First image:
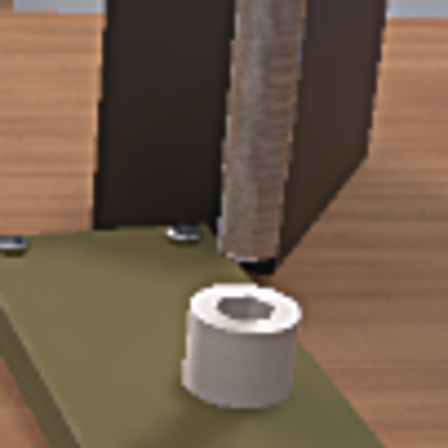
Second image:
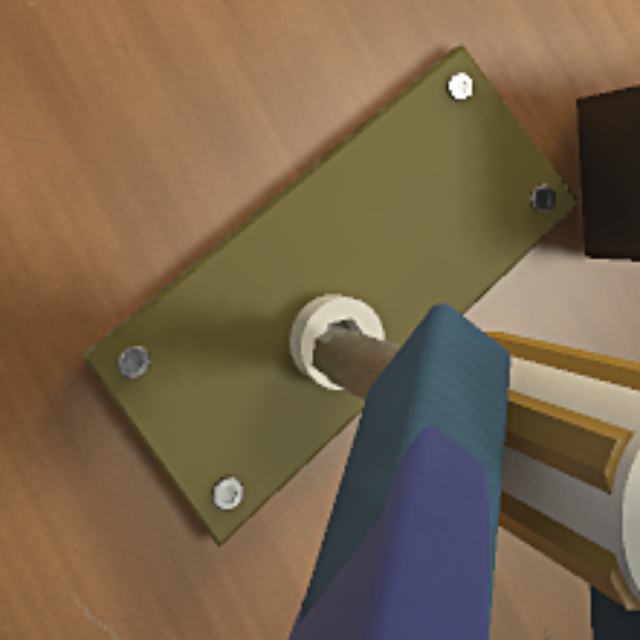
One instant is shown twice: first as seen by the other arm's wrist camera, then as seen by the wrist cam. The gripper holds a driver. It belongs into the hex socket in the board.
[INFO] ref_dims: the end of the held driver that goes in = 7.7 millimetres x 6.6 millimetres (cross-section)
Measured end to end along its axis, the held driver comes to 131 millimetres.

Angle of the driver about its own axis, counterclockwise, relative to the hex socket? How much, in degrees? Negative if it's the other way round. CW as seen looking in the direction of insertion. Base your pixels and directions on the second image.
16
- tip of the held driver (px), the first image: [247, 250]
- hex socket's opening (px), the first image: [245, 308]
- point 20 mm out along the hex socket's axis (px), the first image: [261, 153]
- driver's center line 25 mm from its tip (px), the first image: [267, 45]
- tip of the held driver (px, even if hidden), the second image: [333, 353]
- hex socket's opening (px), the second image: [343, 343]
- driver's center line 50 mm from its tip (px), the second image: [418, 388]
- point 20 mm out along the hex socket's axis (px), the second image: [371, 354]
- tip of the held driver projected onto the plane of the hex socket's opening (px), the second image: [322, 347]
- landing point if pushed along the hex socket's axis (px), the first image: [240, 319]
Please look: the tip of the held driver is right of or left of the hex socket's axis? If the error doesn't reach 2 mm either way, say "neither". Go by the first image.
neither
